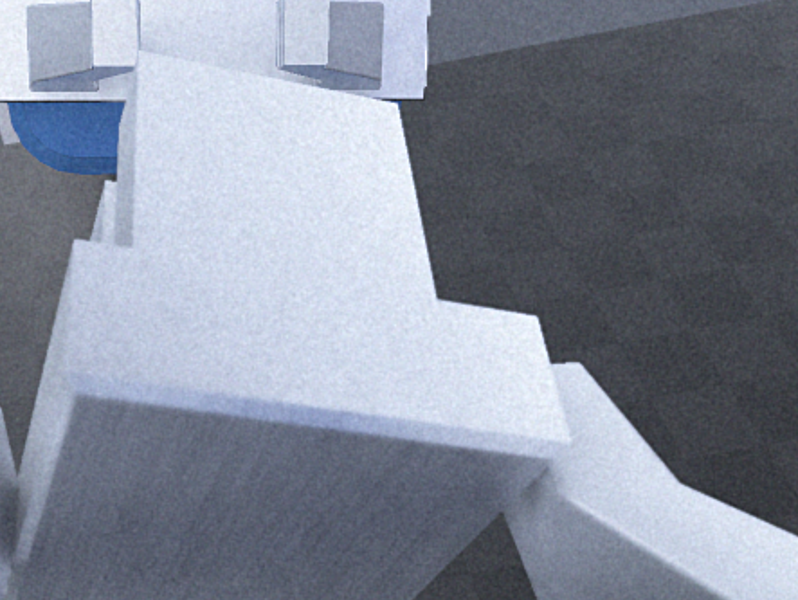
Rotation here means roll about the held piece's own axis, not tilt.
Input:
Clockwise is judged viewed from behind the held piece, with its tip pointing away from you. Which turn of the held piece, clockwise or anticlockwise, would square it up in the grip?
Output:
Anticlockwise
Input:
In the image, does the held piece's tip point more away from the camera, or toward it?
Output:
Away
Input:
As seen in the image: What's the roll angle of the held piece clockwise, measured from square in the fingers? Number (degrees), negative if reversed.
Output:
19
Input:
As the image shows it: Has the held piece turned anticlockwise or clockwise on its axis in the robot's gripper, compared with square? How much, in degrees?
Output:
19° clockwise
